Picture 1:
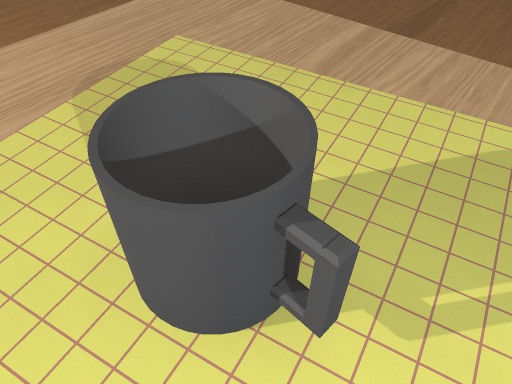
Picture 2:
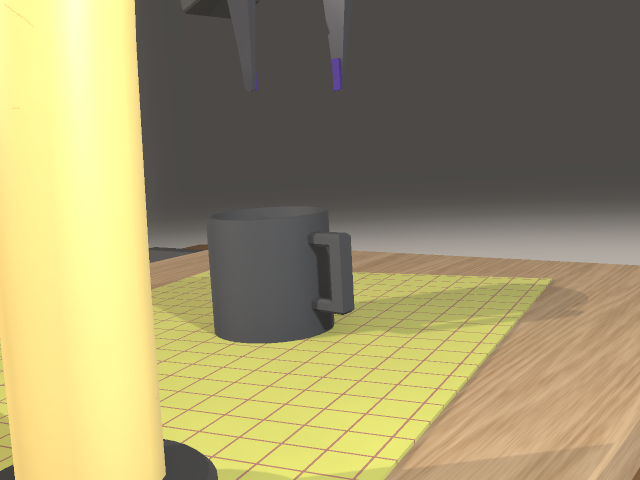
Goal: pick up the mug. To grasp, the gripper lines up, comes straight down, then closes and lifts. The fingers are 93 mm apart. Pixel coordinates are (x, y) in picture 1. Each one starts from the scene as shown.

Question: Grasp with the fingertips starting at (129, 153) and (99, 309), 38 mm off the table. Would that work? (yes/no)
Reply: no

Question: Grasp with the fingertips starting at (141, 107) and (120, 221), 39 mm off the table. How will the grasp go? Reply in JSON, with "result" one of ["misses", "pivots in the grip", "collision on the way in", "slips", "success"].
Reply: {"result": "collision on the way in"}

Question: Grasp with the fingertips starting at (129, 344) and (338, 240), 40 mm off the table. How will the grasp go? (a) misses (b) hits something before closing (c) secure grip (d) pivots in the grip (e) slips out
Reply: c

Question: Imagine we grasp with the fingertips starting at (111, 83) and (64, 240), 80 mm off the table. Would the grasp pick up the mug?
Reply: No.

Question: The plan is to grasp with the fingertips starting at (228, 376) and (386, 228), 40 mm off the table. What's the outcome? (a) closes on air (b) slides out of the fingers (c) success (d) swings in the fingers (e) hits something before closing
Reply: c

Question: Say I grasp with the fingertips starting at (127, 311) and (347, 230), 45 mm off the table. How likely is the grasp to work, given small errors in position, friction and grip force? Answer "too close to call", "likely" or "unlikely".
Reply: likely

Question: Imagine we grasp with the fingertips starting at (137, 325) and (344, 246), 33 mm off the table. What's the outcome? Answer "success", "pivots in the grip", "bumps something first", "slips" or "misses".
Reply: success
